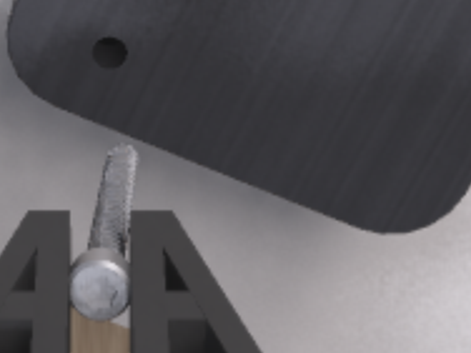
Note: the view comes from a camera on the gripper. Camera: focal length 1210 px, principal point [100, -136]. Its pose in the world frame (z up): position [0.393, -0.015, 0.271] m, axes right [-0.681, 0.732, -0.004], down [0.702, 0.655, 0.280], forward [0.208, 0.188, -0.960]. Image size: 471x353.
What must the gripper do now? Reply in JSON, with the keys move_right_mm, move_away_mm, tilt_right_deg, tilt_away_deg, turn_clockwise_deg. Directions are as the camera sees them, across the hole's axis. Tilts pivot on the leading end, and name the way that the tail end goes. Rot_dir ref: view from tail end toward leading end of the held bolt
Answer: {"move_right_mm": -1.4, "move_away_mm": -2.4, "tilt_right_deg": 5, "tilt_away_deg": 8, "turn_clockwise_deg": 0}
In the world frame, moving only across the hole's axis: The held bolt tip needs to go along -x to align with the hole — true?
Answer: yes
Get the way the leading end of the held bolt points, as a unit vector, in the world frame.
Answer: [0.04, 0.15, -0.99]
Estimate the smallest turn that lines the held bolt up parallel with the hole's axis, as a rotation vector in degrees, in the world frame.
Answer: [-9, 3, 0]
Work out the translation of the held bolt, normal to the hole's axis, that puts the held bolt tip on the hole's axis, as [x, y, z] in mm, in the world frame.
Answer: [-0.7, -2.7, 0.0]
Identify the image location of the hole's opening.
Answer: [109, 53]
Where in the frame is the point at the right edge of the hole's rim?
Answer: [127, 52]
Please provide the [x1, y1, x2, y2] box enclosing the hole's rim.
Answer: [92, 36, 127, 69]
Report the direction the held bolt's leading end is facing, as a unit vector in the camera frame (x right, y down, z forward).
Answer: [0.09, -0.15, 0.99]
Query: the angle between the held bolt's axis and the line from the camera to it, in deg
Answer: 22
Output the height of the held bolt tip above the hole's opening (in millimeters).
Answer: 24.6
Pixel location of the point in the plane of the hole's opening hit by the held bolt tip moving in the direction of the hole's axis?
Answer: [120, 68]
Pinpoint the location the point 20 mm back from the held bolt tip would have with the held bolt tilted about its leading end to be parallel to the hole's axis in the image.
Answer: [125, 256]
